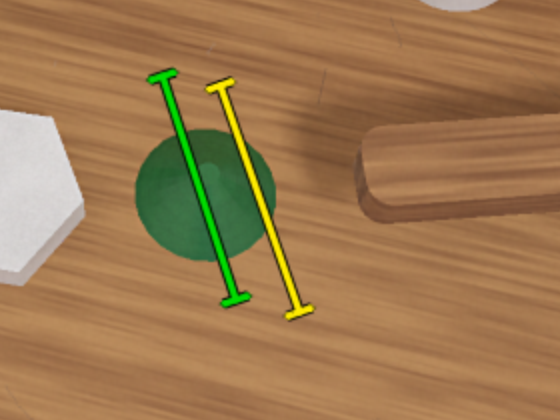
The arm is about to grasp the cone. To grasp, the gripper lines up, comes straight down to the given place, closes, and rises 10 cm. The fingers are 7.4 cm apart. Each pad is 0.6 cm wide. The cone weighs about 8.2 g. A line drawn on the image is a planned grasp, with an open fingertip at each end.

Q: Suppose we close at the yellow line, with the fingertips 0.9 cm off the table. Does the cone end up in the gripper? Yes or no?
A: No
